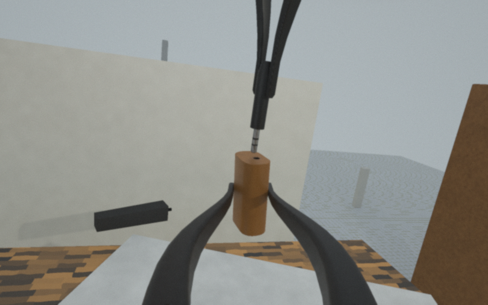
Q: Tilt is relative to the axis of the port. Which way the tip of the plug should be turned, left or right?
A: It should be turned to the right.
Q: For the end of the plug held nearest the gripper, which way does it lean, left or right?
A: right
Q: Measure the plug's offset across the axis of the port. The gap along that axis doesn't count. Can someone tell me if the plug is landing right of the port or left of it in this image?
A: It's landing left of it.
